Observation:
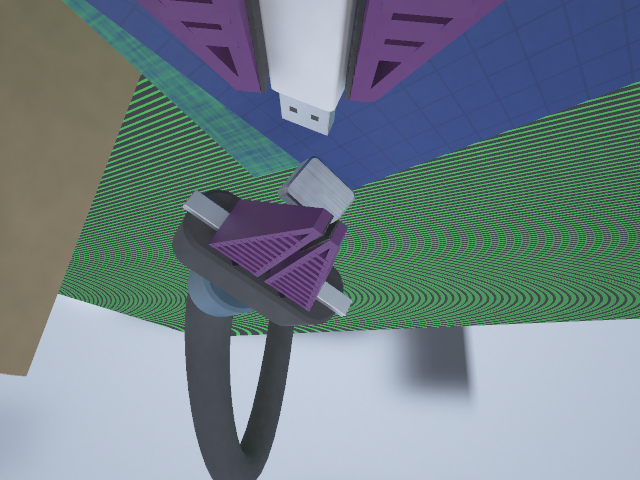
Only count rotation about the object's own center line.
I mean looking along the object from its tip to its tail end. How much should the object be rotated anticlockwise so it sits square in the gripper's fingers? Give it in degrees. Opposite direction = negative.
-18.4
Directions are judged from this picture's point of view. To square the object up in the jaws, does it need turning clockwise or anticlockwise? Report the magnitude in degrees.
anticlockwise, 18.4°
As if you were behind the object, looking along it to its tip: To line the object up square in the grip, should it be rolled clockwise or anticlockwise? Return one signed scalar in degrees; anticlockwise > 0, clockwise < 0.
18.4
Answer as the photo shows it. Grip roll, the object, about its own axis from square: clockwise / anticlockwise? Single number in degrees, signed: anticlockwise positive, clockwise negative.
-18.4
